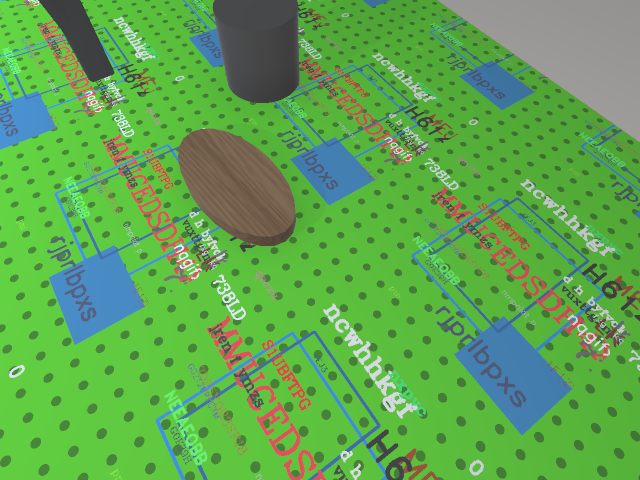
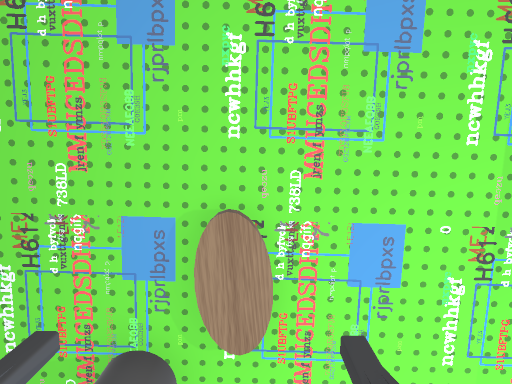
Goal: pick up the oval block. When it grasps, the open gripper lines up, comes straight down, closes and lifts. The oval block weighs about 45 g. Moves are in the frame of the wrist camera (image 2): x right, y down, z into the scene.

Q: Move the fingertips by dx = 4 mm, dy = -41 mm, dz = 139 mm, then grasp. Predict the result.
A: A finger catches its edge, and pushes it aside.

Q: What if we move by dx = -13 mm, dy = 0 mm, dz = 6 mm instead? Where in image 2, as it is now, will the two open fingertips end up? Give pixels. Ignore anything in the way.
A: [36, 333] and [302, 336]

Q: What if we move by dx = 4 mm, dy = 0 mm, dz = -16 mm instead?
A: [42, 363] and [365, 368]

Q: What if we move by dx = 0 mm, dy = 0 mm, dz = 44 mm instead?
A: [112, 300] and [316, 303]

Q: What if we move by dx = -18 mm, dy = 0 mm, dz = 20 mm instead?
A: [46, 319] and [286, 322]

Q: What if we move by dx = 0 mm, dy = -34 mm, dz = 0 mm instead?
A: [60, 247] and [339, 251]

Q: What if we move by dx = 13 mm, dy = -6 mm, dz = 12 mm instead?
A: [110, 310] and [363, 314]
